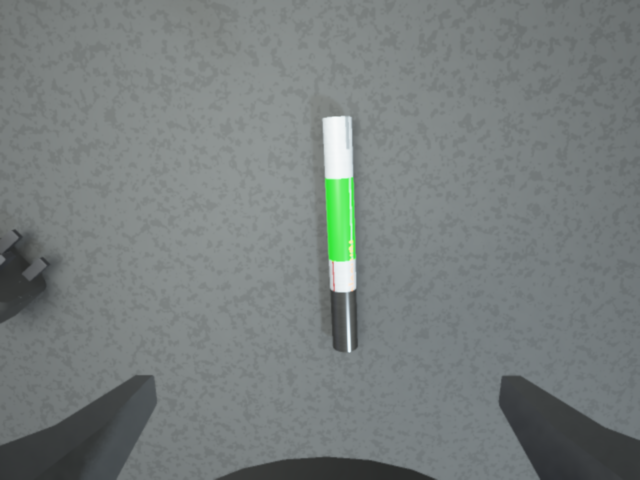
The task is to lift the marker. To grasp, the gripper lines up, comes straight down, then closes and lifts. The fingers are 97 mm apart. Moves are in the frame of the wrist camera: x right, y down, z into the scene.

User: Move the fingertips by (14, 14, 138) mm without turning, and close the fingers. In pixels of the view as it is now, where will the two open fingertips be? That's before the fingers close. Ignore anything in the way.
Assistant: (268, 326) and (419, 326)

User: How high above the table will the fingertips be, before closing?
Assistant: 5 mm

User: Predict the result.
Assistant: It's held firmly, and lifts cleanly.
